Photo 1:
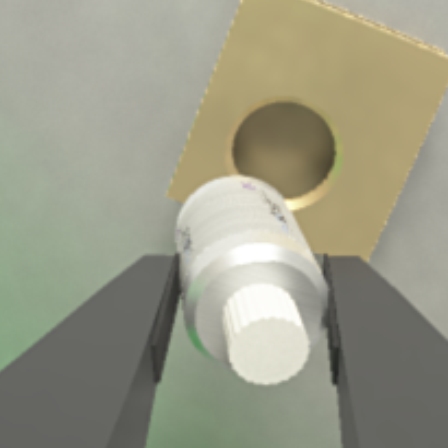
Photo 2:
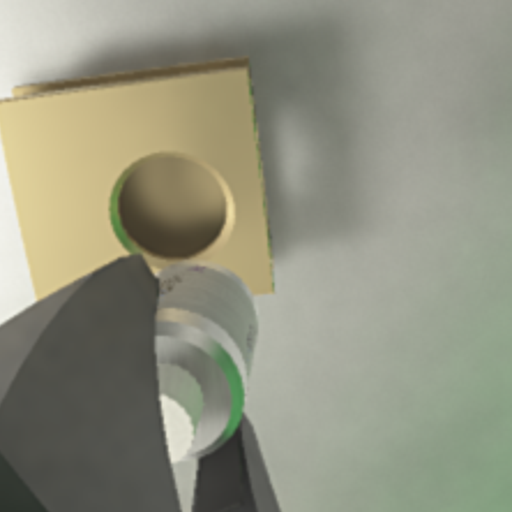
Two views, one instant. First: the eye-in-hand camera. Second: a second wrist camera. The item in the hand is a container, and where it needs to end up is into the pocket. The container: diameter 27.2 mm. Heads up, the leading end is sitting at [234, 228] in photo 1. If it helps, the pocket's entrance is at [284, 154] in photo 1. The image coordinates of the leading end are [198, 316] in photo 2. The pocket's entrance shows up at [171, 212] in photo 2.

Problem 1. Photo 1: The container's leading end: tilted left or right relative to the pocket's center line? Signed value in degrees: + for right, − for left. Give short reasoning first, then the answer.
Leading end at [234, 228]
50 mm back along its center line: [265, 338]
If it were straight, that would be at [217, 336]
The difference has a component of 47.6 px right
At about 5.87 px/mm, that's 47.6 / 5.87 = 8.1 mm
Its rear end leans asin(8.1 / 50) = 9° that way, so its leading end points left
So: -9
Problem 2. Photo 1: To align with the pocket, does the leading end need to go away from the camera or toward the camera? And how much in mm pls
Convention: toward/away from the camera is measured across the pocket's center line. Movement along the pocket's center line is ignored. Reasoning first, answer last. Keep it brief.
Photo 1: leading end at [234, 228], pocket at [284, 154]
Photo 2: leading end at [198, 316], pocket at [171, 212]
Let g be the gap along the axis, d the offset away from photo 1's camera, and s the offset to the right in photo 1
s ≈ -11.3 mm
In photo 1 it looks 17.1 mm out along the axis: 0.28 g + 0.96 d + 0.09 s = 17.1
In photo 2 it looks 20.5 mm out along the axis: 0.37 g - 0.61 d - 0.7 s = 20.5
Solving: g = 44.0 mm, d = 6.0 mm
So: 6.0 mm toward
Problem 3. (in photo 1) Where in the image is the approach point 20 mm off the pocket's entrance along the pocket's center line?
[284, 176]
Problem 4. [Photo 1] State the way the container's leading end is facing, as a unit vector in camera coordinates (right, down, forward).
[-0.16, -0.19, 0.97]
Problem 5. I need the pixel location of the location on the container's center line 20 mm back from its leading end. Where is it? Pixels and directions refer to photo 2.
[184, 350]
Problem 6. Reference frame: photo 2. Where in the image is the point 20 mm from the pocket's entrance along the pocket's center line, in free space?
[163, 241]
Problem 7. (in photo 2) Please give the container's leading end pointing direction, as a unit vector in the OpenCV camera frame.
[0.12, -0.13, 0.98]
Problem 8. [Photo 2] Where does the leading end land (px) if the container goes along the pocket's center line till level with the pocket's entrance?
[209, 240]
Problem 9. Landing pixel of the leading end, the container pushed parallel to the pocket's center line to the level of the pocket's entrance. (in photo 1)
[243, 171]
